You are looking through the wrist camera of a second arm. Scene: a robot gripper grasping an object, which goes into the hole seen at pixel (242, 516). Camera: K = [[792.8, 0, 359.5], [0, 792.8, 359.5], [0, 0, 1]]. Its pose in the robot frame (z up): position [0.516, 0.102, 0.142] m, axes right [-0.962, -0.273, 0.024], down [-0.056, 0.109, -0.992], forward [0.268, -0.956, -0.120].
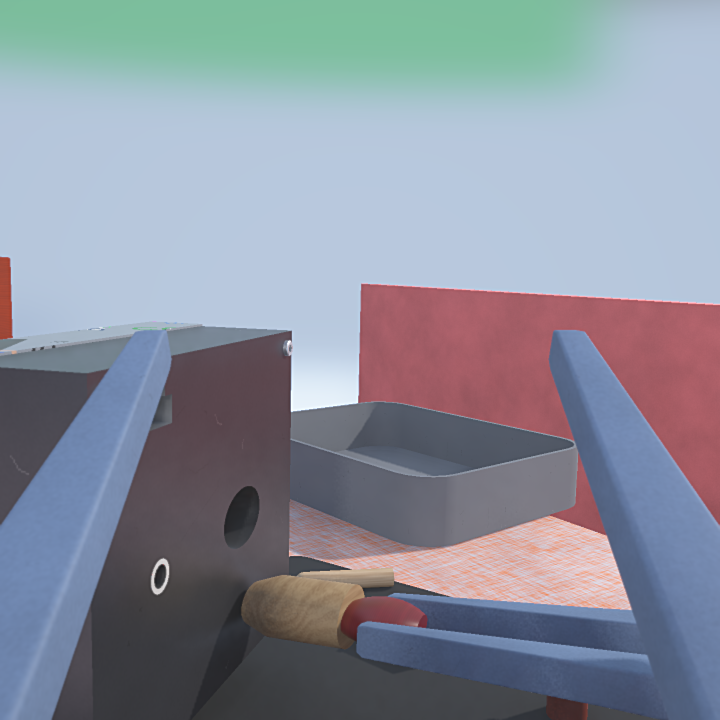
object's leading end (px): (254, 602)
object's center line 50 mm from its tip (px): (413, 625)
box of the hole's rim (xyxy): [224, 485, 259, 548]
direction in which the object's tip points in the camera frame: [-0.95, -0.04, 0.31]
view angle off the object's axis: 66°
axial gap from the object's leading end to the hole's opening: 2.8 mm
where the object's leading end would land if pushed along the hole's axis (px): (246, 600)
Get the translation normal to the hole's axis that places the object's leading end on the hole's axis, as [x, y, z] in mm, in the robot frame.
[0.0, 3.0, 27.5]
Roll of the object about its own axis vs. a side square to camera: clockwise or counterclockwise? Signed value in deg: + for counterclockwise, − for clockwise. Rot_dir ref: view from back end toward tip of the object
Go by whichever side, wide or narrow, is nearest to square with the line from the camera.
17
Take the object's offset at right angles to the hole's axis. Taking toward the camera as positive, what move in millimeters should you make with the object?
13.4 mm
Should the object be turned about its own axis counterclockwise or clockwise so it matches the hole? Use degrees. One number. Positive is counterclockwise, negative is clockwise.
9
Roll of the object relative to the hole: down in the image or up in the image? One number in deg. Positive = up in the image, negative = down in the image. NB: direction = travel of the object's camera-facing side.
9
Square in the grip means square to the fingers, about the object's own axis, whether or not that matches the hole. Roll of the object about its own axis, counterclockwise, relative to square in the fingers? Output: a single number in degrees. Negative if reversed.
0
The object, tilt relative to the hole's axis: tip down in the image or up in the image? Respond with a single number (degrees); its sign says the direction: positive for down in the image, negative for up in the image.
0
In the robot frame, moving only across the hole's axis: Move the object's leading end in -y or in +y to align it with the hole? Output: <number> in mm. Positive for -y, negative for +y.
-3.0
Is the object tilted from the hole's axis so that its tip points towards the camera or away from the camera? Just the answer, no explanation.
away
